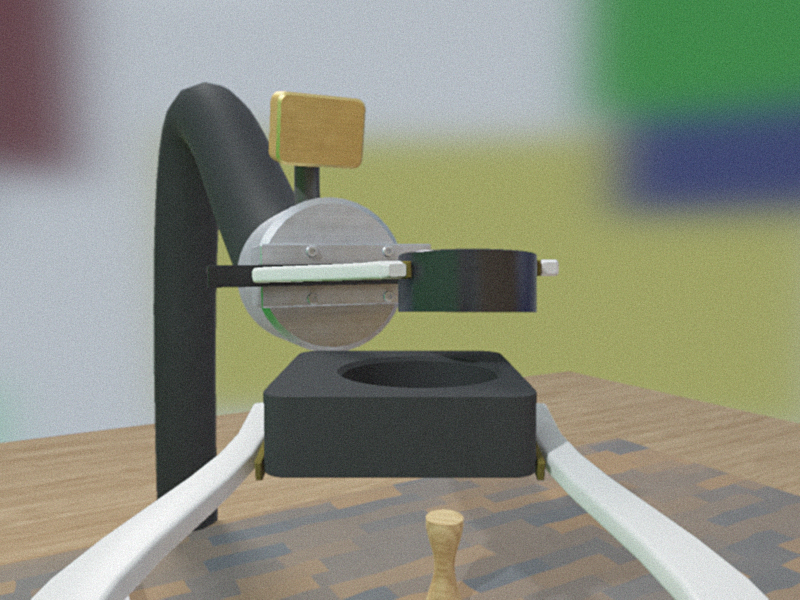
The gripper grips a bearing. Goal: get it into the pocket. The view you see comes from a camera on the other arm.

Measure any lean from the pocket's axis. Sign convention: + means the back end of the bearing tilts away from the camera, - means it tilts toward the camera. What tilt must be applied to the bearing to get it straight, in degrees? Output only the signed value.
-6
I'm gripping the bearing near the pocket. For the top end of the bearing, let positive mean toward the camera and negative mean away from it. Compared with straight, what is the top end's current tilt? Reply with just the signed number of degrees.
-6
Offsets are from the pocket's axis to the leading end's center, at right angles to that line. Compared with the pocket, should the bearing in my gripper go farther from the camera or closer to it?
It should go closer to the camera.
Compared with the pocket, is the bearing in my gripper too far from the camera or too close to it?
It's too far from the camera.
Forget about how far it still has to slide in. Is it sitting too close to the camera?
No
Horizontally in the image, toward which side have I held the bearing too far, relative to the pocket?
The right.
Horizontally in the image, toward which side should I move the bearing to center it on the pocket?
The left.
